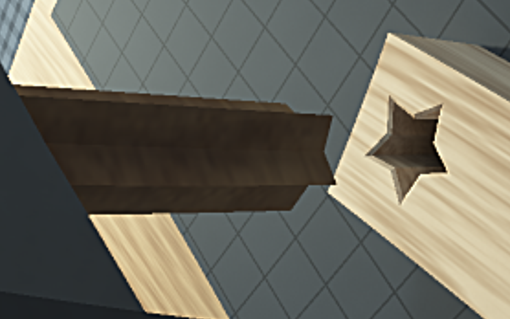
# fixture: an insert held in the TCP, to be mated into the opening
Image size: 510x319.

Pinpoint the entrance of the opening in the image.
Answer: (409, 147)

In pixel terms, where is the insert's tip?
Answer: (301, 154)

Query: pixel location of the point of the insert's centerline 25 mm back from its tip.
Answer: (208, 152)

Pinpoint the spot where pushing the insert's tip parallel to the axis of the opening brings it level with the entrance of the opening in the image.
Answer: (421, 154)

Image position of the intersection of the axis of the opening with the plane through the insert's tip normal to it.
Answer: (287, 146)

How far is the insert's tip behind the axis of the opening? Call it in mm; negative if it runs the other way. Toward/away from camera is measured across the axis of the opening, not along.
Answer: -3.8

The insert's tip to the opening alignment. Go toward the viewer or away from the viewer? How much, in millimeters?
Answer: 3.8 mm away

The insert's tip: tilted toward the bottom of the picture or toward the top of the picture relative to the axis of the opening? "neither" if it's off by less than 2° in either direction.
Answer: neither

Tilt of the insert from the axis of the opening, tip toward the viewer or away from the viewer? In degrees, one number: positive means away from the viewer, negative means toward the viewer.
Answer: 0.4
